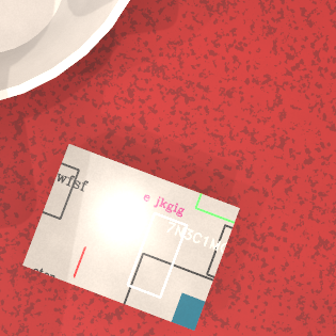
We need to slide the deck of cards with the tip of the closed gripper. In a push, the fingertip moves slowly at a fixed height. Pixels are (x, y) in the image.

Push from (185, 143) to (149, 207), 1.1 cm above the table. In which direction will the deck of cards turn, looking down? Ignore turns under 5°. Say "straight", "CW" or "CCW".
straight
